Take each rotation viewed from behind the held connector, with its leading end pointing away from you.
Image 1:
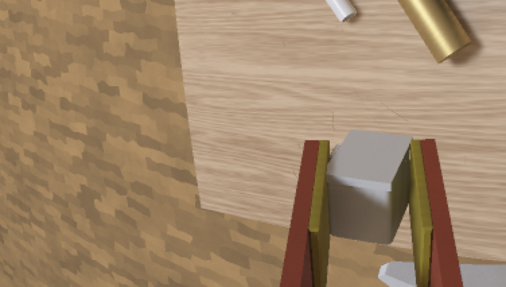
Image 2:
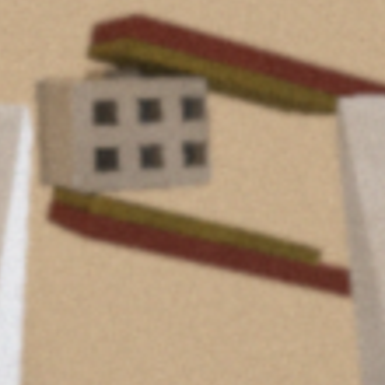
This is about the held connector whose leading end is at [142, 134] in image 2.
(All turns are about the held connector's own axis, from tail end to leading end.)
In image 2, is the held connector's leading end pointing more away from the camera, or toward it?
toward
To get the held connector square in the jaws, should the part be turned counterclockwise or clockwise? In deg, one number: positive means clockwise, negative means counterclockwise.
-17
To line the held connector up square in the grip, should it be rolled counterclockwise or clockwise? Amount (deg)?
counterclockwise, 17 degrees
